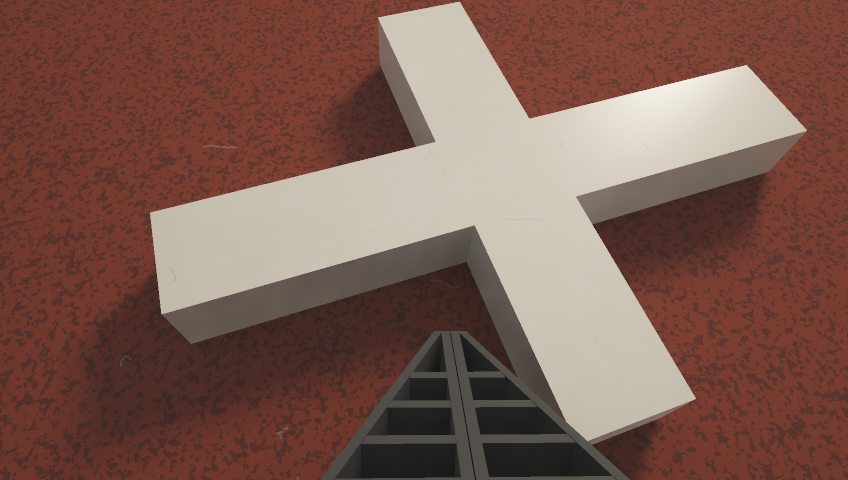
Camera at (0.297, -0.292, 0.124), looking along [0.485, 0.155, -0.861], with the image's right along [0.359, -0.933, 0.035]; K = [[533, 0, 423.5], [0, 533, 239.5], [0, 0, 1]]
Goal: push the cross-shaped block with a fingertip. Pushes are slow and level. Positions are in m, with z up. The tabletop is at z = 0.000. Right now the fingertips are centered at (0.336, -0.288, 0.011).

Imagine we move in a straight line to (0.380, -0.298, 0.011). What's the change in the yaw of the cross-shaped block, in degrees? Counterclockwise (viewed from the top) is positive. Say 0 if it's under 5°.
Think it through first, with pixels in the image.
The push goes from (449, 353) to (544, 214).
In the image, it goes mostly up.
The center of mass is at (498, 189).
The push's line passes right of the center of mass.
Pushing up, right of the center of mass, turns it counterclockwise.
Answer: 16

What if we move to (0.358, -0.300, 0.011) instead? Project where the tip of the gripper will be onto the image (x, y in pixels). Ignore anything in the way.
(528, 286)
